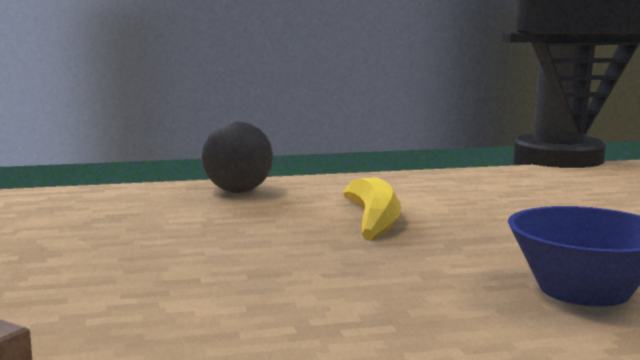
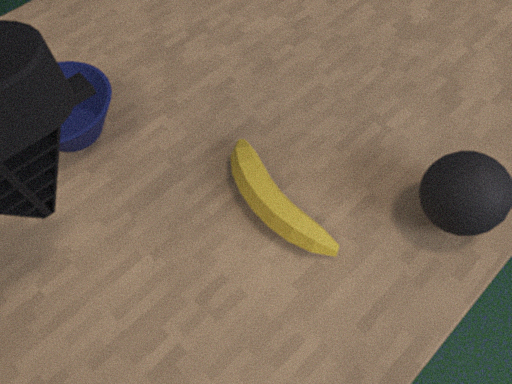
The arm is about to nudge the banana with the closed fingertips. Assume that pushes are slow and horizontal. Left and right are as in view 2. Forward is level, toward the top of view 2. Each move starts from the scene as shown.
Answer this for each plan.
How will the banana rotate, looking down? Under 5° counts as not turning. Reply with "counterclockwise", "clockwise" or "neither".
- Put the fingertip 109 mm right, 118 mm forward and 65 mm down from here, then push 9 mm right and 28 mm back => neither
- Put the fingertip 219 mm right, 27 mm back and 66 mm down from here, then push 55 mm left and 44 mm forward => neither
